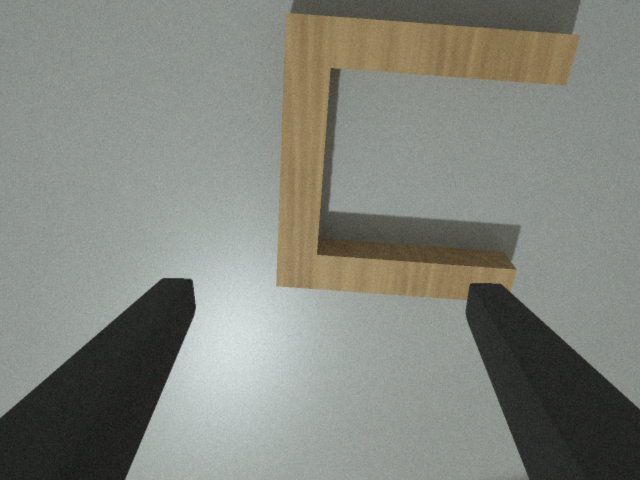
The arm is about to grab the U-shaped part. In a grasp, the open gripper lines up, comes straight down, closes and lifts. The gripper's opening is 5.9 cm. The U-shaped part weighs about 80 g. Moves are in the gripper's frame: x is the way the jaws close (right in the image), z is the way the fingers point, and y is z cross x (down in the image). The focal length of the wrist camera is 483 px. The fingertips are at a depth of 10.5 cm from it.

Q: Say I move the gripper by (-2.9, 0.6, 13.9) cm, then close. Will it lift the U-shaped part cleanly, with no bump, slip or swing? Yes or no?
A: Yes
